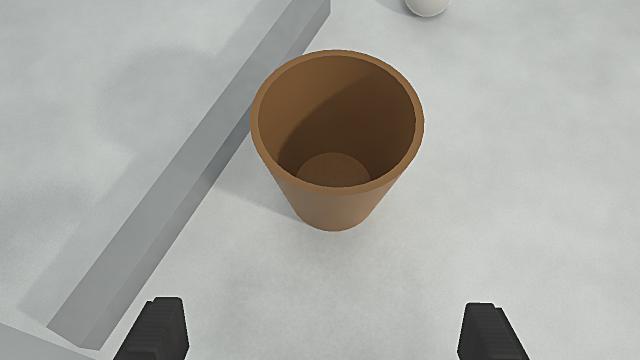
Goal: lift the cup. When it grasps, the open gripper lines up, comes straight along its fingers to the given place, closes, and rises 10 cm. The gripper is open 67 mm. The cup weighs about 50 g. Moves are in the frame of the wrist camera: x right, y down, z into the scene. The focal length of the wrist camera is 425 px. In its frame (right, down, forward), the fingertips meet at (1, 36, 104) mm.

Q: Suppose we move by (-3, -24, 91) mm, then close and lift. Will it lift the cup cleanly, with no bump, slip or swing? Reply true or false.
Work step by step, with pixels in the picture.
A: Open fingertips: (242, 204) and (387, 206)
Their height above the table: 41 mm
Way in: clear.
The fingers overlap it by 14 mm from their tips.
They meet a corner or a slope.
That's too steep for friction to hold.
Answer: false

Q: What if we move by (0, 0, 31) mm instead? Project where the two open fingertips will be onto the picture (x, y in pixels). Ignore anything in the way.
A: (217, 289) and (428, 293)

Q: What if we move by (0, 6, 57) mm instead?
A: (233, 286) and (410, 290)

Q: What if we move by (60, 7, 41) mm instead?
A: (400, 304) and (597, 307)

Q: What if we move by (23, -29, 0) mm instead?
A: (281, 205) and (556, 209)
